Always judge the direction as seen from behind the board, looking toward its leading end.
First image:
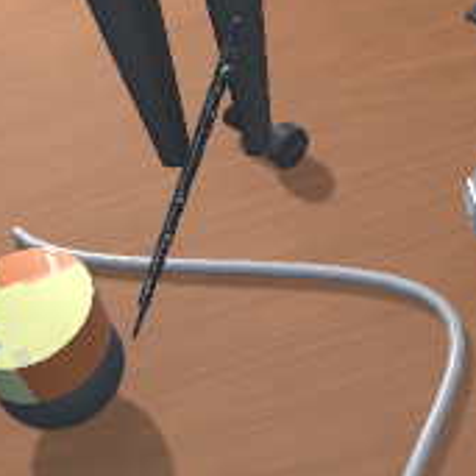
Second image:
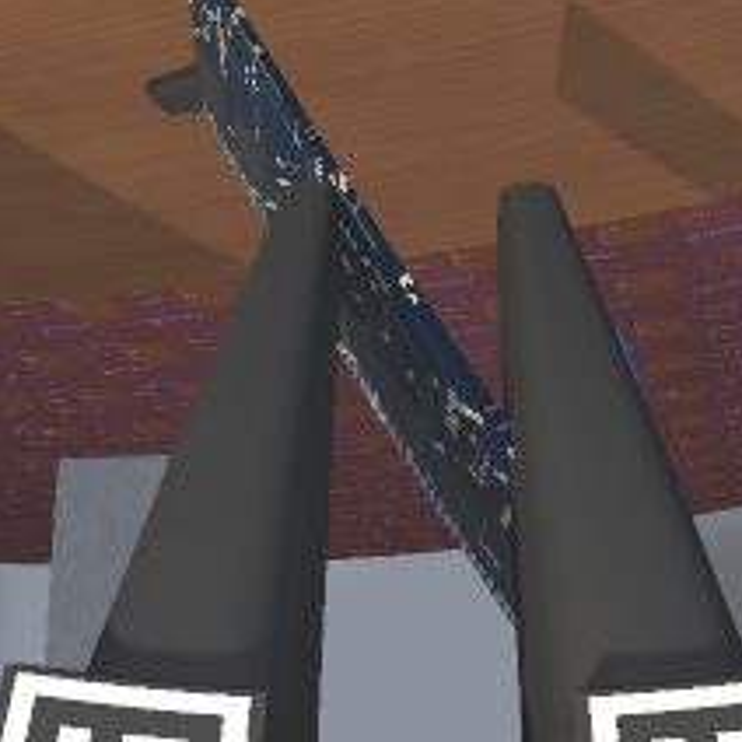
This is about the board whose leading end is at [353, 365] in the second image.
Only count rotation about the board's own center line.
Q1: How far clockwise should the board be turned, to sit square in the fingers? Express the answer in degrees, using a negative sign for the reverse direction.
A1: +29.8
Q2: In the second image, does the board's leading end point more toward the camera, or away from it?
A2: Away
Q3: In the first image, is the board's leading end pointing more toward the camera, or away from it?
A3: Toward
